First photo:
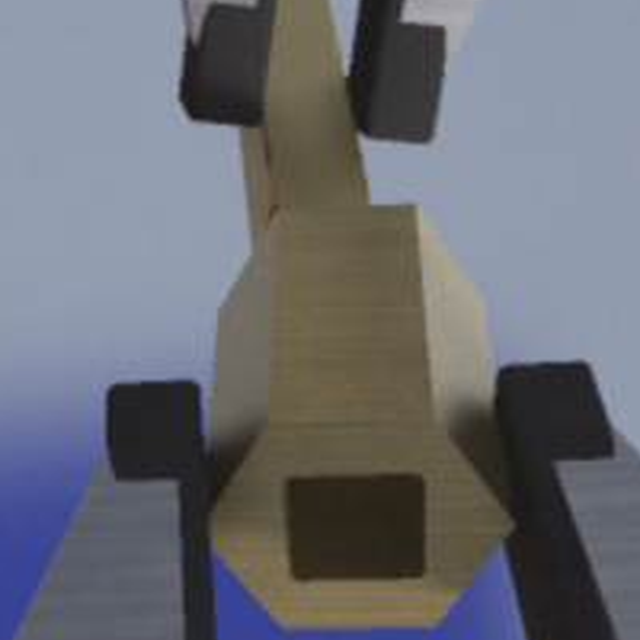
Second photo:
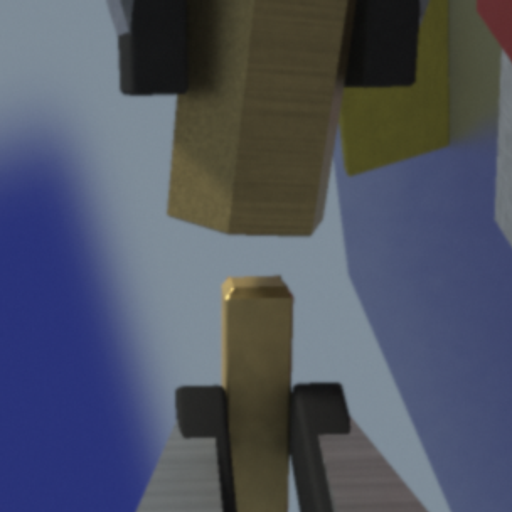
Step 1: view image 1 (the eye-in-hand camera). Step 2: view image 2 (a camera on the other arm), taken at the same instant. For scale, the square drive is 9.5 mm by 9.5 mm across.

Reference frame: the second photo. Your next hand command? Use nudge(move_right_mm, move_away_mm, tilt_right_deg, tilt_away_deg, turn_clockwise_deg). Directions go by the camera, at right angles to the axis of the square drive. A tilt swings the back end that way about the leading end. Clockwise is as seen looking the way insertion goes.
nudge(1.4, 2.3, -7, 3, 13)

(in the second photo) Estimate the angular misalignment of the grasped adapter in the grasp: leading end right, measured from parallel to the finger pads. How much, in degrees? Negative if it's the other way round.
-6
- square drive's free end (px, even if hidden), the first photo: (315, 258)
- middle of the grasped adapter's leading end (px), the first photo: (349, 304)
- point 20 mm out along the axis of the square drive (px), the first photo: (338, 405)
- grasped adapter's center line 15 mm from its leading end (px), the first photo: (352, 409)
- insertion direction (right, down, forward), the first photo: [-0.01, -0.65, 0.76]
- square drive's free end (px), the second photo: (256, 281)
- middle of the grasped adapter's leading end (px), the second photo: (246, 219)
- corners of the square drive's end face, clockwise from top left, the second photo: (226, 276), (280, 274), (287, 286), (230, 288)
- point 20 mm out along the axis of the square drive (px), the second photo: (257, 134)
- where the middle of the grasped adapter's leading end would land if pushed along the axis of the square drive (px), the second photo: (246, 285)
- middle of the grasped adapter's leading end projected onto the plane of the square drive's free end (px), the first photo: (338, 241)

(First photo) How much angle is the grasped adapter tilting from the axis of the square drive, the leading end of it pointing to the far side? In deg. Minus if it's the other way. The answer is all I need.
6
